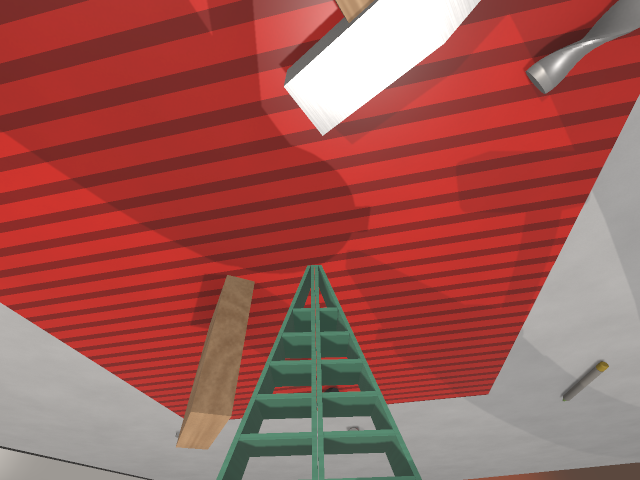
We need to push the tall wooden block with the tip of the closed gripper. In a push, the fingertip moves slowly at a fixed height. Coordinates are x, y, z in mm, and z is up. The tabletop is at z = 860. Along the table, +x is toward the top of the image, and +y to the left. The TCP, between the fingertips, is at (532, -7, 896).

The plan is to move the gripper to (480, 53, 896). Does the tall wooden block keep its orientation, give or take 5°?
No

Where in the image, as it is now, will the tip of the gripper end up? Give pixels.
(218, 332)

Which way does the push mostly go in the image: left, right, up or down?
left

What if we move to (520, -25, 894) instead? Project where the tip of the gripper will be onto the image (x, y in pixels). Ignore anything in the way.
(348, 287)

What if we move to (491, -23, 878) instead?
(339, 294)
